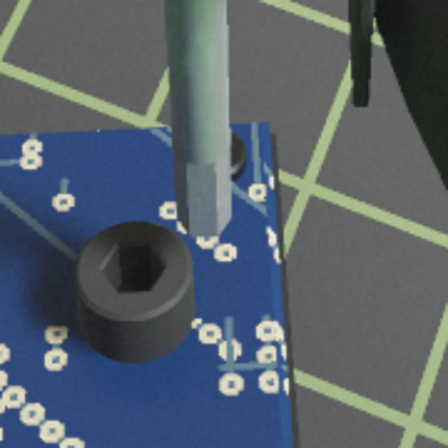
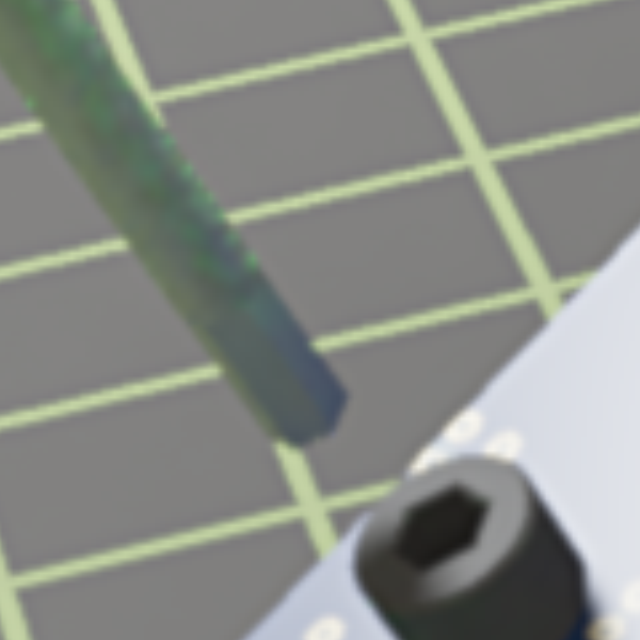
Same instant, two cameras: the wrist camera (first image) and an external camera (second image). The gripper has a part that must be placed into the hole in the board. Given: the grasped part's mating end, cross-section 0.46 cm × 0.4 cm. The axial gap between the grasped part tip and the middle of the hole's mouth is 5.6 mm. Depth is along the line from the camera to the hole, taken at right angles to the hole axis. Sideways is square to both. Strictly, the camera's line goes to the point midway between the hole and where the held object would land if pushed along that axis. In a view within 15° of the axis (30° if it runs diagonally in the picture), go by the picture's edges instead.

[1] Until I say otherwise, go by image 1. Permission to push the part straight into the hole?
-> Not yet. Move the part 6.2 mm left. Then slide it straight in.
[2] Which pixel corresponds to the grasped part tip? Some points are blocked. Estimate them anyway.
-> (204, 219)
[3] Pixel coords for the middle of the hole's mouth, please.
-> (133, 267)
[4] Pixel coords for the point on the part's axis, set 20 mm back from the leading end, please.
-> (197, 56)
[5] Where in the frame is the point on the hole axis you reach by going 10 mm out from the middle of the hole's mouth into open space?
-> (126, 193)
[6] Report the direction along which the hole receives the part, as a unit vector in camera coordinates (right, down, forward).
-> [-0.01, 0.78, 0.62]
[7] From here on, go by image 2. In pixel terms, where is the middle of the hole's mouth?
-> (440, 527)
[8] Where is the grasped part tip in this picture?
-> (310, 418)
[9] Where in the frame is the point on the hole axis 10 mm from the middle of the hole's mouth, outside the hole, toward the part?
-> (350, 400)
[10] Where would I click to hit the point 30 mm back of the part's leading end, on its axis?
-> (22, 13)
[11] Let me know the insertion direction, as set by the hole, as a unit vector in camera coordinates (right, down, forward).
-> [0.35, 0.68, 0.65]
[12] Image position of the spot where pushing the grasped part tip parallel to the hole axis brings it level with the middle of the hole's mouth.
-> (361, 489)
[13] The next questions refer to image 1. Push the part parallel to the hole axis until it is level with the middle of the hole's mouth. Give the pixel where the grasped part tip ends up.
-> (205, 260)
